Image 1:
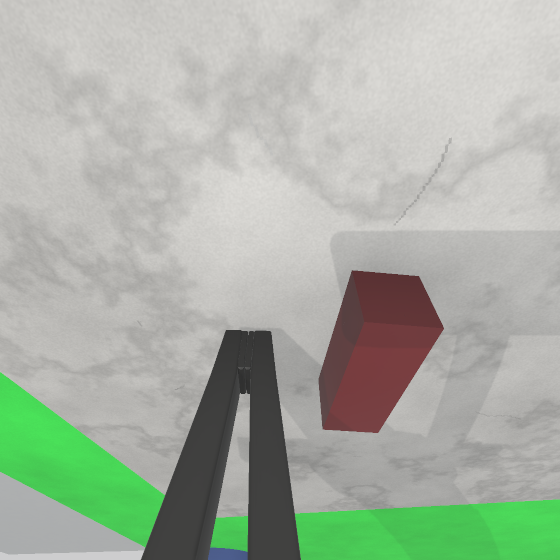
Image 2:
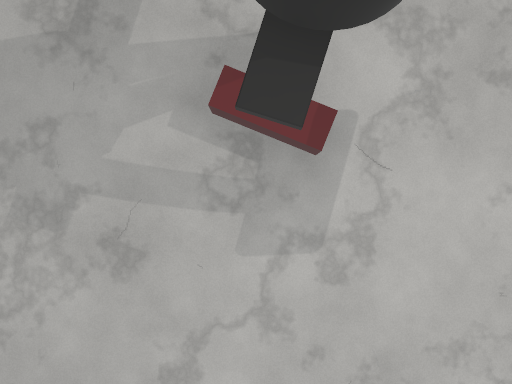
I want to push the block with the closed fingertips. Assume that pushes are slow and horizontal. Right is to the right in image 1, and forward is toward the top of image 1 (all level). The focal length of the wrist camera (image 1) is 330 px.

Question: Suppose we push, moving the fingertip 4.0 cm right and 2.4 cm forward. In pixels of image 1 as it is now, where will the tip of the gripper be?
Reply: (379, 294)

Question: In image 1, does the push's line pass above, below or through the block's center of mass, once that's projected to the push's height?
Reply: Above it

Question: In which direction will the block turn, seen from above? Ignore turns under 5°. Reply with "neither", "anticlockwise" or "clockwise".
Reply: clockwise
